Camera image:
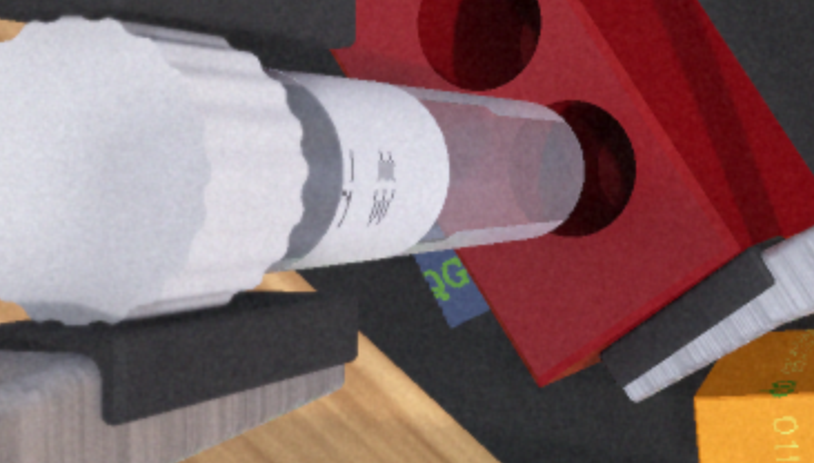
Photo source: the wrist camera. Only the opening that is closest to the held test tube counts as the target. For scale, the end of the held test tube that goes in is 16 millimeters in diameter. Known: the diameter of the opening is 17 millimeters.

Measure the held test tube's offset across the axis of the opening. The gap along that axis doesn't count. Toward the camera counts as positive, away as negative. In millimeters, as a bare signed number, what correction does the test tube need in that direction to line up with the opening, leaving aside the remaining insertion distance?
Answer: 1.8
